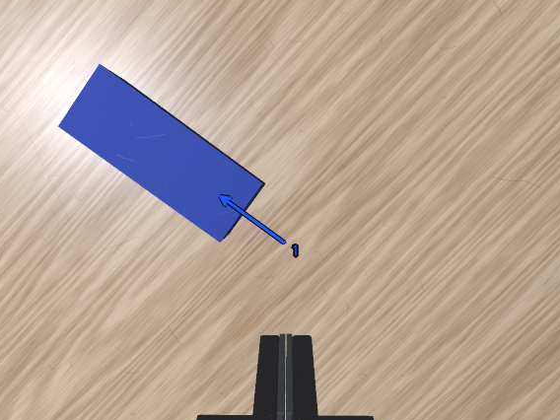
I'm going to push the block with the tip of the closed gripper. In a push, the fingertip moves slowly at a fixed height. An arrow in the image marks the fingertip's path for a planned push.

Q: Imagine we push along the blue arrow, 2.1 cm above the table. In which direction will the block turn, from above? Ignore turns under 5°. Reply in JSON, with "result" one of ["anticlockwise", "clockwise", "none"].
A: {"result": "none"}
